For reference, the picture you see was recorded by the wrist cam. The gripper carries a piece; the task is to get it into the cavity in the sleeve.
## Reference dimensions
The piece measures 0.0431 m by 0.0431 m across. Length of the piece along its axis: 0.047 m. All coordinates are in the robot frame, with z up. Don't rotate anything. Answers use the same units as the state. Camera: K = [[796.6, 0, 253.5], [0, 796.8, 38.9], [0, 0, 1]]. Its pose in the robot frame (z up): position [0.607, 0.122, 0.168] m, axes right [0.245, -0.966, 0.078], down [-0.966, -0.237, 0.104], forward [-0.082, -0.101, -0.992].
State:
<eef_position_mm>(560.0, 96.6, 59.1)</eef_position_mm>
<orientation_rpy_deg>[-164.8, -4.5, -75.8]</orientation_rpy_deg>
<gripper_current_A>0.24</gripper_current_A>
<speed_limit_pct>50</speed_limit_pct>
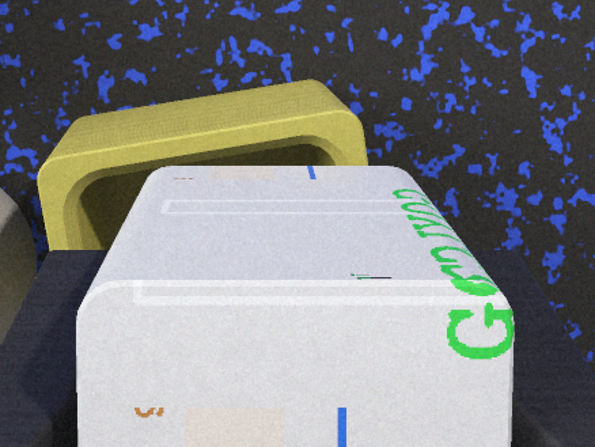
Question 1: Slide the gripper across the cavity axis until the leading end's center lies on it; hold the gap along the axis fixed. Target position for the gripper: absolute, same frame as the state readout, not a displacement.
(554.2, 103.7, 59.1)
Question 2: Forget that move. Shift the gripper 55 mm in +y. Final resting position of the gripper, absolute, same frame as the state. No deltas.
(560.0, 151.6, 59.1)
